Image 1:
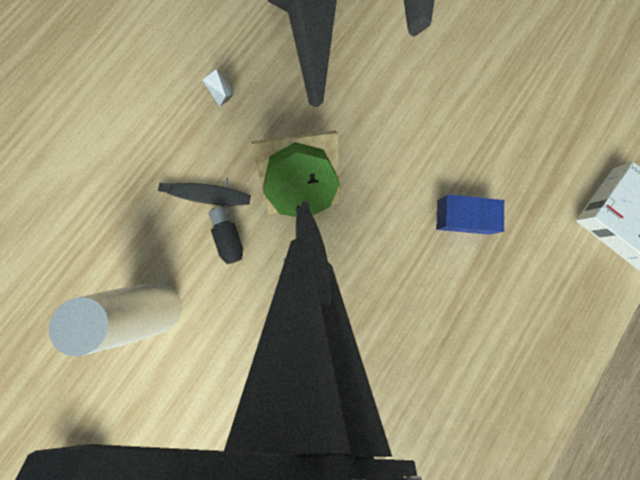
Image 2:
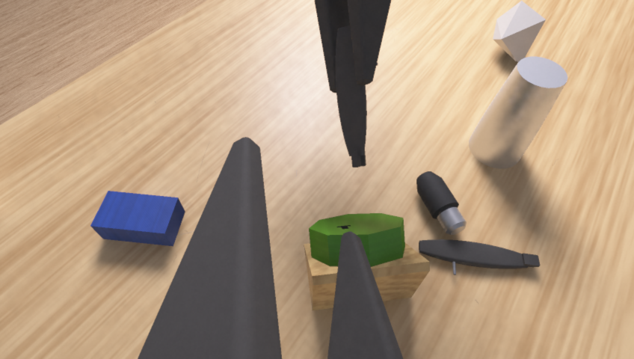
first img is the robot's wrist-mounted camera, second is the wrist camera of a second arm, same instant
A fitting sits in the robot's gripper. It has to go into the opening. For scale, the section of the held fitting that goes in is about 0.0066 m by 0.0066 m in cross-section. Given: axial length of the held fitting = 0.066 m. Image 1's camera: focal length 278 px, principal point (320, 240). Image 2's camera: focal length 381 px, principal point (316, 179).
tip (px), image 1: (303, 204)
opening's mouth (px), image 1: (312, 178)
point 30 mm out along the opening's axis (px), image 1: (319, 206)
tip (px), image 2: (357, 166)
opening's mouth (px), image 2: (344, 227)
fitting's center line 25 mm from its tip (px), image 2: (353, 115)
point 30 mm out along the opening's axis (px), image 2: (339, 167)
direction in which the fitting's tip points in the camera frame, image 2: [0.10, 0.99, 0.11]
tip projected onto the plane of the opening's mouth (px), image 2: (362, 226)
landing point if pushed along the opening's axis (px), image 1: (298, 177)

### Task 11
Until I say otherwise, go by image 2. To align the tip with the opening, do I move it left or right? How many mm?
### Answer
8.8 mm left

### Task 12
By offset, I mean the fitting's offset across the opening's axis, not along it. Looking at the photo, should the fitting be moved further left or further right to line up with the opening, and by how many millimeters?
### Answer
Further left, 8.8 mm

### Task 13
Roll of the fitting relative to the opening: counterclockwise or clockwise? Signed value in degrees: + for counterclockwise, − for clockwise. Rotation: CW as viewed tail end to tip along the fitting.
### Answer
-34

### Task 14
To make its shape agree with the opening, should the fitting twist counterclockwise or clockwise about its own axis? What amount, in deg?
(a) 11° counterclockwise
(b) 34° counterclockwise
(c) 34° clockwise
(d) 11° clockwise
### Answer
b

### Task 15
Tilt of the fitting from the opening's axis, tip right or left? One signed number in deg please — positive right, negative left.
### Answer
1
